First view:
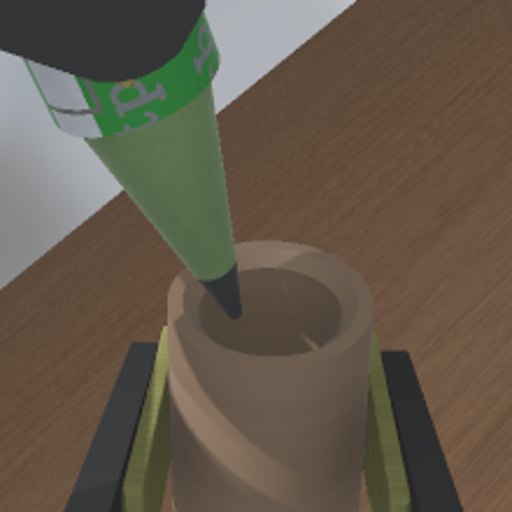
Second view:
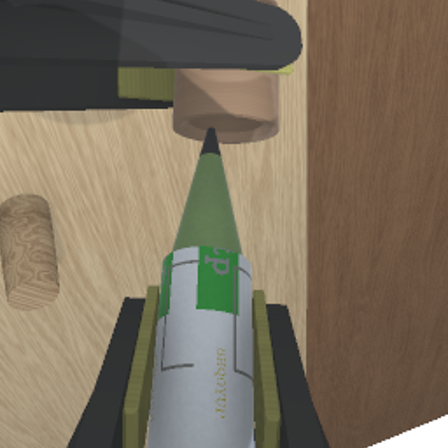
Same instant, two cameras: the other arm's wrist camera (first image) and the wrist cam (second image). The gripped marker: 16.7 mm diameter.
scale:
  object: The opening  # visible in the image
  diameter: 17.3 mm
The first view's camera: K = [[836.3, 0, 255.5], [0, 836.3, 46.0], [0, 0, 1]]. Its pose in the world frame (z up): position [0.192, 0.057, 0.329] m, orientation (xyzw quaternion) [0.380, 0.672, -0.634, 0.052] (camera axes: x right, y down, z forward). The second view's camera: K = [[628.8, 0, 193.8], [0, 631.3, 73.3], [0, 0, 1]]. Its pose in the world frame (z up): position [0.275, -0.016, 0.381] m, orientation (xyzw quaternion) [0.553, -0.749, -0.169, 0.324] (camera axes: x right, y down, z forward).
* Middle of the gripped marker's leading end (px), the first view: [235, 313]
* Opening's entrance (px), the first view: [270, 297]
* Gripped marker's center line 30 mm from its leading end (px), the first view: [141, 95]
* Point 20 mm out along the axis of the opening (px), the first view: [273, 145]
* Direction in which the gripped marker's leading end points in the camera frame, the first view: [0.29, 0.84, 0.46]
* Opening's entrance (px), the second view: [225, 129]
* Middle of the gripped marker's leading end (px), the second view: [211, 129]
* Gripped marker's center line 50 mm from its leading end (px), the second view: [203, 372]
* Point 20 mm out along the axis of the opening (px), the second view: [222, 218]
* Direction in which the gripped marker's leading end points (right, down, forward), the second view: [0.05, -0.75, 0.66]
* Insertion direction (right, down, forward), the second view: [0.04, -0.93, 0.36]
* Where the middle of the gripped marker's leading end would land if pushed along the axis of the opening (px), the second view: [211, 121]
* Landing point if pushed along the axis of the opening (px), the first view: [235, 327]
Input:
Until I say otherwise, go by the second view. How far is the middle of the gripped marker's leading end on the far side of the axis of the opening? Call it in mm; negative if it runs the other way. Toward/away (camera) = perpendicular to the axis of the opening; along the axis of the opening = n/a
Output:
-6
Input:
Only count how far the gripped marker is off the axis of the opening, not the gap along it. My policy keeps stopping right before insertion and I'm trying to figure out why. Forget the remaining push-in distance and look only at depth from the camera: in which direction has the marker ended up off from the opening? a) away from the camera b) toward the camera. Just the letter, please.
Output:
b
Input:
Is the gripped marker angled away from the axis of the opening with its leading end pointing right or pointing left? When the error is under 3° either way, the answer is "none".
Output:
none
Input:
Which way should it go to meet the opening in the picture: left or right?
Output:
Right
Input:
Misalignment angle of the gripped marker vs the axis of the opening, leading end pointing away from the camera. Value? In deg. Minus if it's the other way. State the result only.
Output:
20
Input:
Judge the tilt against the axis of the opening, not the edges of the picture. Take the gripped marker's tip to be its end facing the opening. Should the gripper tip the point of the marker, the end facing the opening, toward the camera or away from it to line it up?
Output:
Toward the camera
